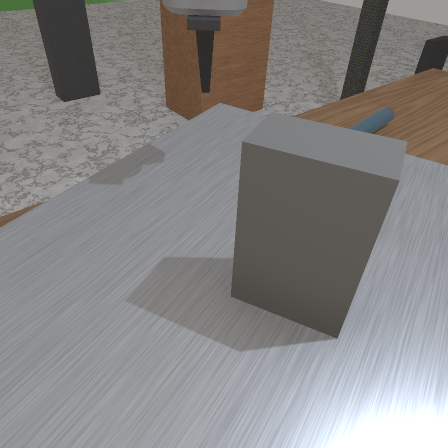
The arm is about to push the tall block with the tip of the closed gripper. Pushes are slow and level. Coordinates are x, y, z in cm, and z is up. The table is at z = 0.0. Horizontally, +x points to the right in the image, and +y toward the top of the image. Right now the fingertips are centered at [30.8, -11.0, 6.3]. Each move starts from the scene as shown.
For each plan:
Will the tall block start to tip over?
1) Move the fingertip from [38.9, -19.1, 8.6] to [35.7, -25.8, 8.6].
Yes.
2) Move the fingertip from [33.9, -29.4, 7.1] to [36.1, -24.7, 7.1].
Yes.
